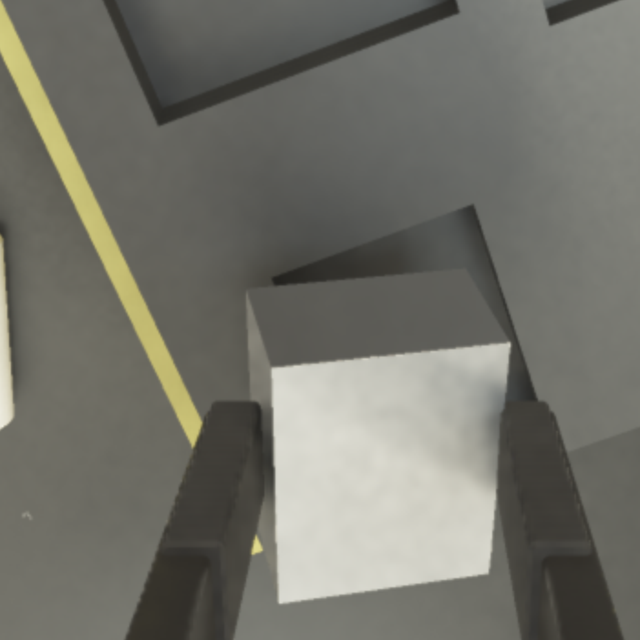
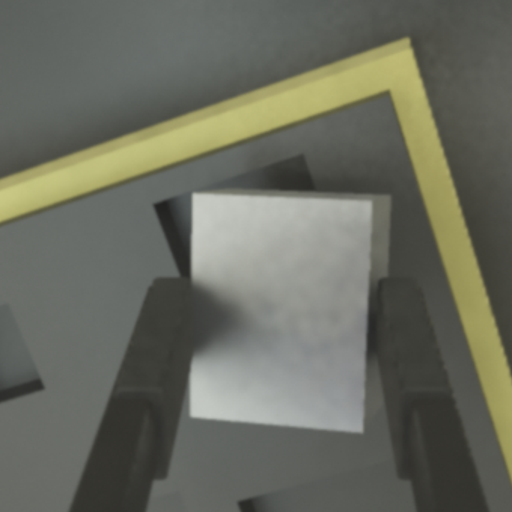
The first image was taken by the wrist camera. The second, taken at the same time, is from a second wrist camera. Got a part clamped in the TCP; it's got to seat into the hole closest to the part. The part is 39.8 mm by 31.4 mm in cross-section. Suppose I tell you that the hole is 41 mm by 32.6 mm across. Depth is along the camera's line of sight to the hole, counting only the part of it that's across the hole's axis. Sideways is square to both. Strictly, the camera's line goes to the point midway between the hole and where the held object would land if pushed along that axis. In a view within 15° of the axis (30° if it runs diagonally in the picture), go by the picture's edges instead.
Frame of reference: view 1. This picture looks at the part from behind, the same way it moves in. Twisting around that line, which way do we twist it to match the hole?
Counterclockwise.

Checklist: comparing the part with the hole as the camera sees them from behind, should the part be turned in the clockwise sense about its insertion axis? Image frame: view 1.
No

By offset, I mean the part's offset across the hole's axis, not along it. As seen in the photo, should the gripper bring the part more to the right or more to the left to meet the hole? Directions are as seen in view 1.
It should bring it more to the right.

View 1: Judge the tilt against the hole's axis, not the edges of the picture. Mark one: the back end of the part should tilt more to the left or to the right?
left

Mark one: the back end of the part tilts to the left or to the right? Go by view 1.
right

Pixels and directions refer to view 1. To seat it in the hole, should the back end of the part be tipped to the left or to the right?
left

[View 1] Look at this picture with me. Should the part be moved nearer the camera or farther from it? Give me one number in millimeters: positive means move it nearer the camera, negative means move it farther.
-2.3 mm

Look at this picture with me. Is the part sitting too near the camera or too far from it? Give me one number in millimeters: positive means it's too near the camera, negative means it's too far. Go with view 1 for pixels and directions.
+2.3 mm

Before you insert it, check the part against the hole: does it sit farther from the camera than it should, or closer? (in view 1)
Closer

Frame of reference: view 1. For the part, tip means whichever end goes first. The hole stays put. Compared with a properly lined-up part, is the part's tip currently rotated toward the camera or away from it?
The tip is rotated 10° toward the camera.

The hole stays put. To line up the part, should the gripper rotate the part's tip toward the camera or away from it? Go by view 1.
Rotate the tip 10° away from the camera.
